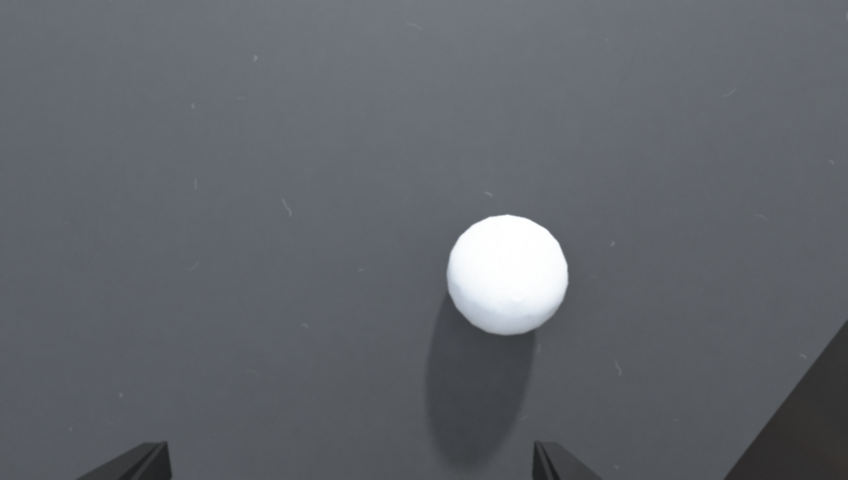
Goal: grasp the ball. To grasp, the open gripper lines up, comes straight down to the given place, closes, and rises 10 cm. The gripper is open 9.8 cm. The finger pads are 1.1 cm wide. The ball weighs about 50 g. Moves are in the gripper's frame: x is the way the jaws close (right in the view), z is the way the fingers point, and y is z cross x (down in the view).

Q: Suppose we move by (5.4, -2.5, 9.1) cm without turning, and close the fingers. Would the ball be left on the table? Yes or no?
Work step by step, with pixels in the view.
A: Open fingertips: (390, 269) and (608, 269)
Their height above the table: 3.2 cm
Way in: clear.
The fingers overlap it by 2.2 cm from their tips.
Width at the pads: 5.3 cm
Once gripped, the pads press on it about 10° from head-on.
Weight: about 50 g
Center of mass: (505, 274), 0.4 cm horizontally from the middle of where it's gripped
The pads can hold that.
Answer: No
